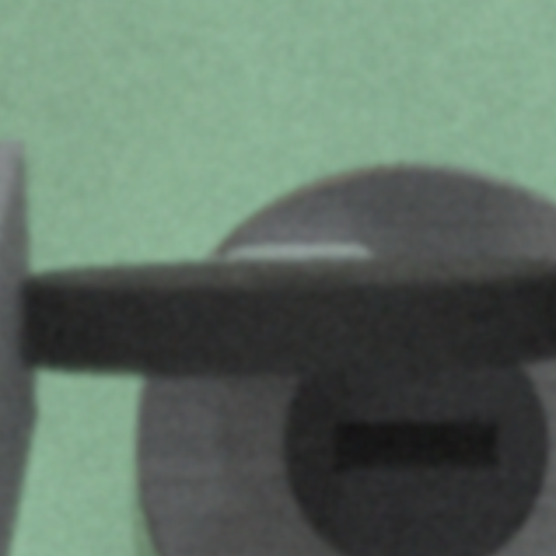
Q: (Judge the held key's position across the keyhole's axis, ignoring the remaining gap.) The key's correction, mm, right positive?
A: 7 mm
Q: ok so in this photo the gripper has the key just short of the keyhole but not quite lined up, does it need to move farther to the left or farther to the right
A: farther to the right
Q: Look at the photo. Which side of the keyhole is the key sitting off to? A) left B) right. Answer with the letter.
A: A
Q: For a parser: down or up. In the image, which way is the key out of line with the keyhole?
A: up
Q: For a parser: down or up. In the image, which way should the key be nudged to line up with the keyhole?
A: down
